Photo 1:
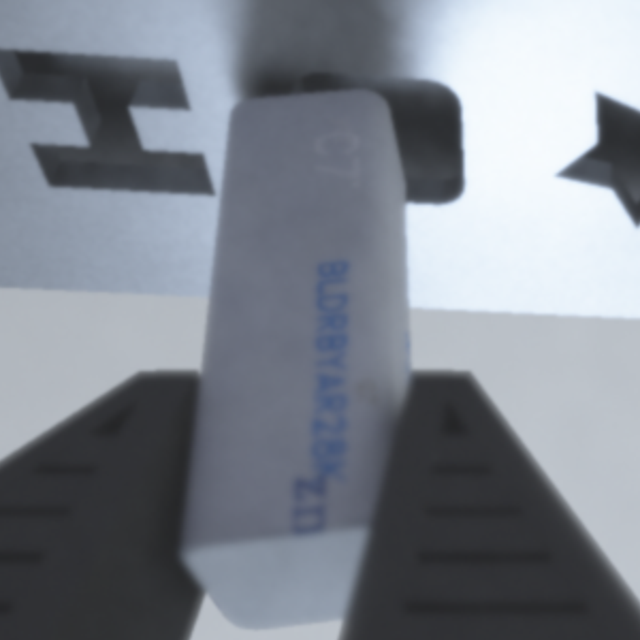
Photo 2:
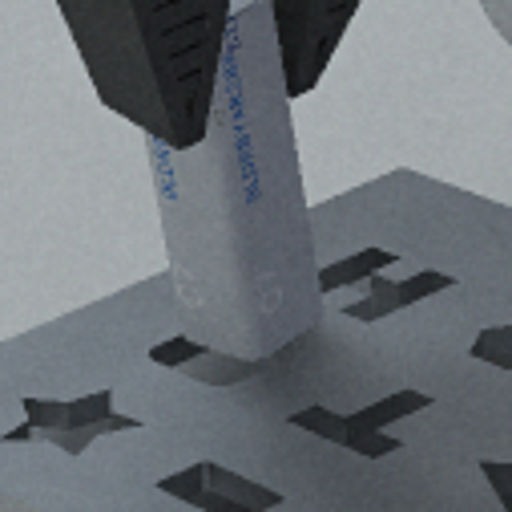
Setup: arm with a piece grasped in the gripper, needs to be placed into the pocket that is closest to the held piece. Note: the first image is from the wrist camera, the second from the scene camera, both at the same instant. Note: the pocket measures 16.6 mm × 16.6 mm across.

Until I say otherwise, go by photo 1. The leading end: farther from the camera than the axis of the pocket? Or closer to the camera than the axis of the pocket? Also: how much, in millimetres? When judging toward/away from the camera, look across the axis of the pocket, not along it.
Farther, 2 mm

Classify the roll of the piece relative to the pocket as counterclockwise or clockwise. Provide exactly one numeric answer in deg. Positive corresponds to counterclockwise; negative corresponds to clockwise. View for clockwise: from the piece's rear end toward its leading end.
5

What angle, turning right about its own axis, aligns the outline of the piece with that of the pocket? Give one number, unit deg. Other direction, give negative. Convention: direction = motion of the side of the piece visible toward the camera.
5

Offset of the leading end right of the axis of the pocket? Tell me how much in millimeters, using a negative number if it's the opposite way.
-6

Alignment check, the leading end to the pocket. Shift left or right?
Right

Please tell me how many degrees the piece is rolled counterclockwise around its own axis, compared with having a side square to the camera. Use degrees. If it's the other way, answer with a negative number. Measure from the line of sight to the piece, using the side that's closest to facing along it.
14

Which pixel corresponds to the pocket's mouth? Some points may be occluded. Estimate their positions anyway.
(382, 143)

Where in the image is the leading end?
(321, 151)

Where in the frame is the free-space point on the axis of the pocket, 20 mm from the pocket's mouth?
(356, 288)

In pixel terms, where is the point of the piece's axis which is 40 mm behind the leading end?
(310, 489)

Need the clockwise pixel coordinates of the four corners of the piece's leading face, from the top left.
(229, 101), (380, 88), (404, 196), (268, 209)

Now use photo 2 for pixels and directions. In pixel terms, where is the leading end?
(254, 326)

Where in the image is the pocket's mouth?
(224, 350)

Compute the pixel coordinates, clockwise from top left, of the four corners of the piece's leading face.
(180, 338), (250, 289), (328, 314), (258, 364)

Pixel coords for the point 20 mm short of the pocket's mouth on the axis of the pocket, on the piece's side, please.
(215, 213)

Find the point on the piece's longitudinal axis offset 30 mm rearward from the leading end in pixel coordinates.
(218, 128)

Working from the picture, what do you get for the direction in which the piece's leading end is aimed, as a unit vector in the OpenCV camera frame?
[0.17, 0.81, 0.56]

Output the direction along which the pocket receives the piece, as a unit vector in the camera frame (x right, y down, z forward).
[0.07, 0.86, 0.50]

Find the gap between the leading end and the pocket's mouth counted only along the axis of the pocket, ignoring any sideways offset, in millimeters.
1 mm

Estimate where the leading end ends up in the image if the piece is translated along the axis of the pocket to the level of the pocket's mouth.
(254, 334)

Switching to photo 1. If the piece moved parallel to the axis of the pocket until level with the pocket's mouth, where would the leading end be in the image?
(323, 144)

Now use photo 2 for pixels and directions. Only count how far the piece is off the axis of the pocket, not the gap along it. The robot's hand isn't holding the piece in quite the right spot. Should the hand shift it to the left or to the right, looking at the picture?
It should shift it to the left.

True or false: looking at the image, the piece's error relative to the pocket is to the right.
True
